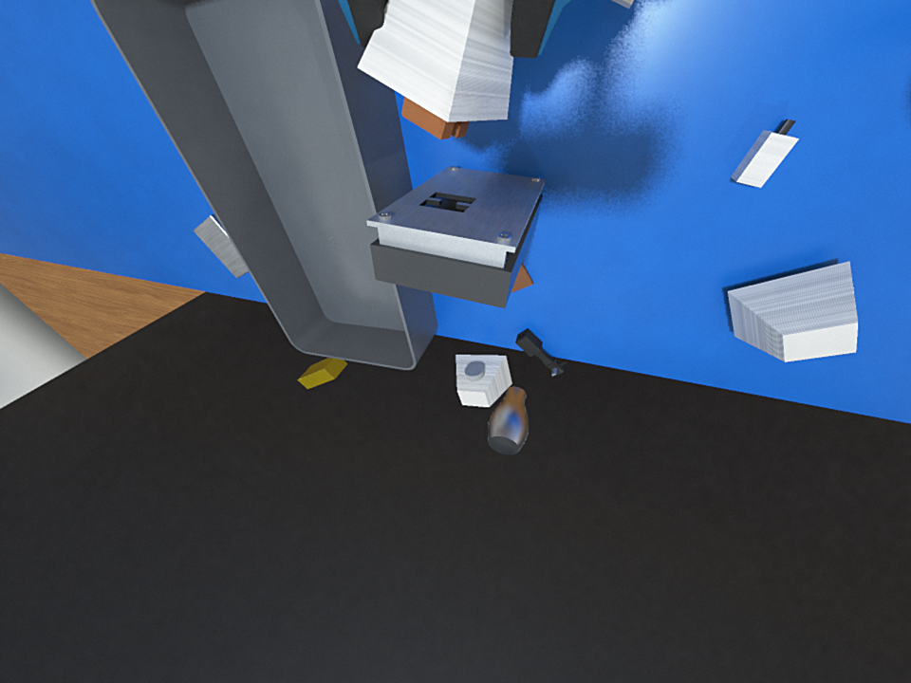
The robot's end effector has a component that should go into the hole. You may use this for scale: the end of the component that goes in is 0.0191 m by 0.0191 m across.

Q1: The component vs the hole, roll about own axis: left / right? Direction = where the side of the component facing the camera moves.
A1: Left
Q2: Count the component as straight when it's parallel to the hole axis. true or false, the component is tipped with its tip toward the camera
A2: false
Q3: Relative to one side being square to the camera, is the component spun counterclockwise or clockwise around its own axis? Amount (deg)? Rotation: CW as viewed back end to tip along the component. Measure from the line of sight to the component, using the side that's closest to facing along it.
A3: 30 degrees clockwise
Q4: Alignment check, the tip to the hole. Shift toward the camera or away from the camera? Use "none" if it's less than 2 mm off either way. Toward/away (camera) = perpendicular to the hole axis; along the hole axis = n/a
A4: Away
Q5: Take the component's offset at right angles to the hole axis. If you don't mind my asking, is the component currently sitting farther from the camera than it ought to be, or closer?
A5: closer
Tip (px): (434, 127)
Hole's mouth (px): (448, 201)
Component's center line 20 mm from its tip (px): (449, 64)
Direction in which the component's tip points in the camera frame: [-0.34, 0.63, 0.70]
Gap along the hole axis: 30 mm
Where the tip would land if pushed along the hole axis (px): (435, 204)
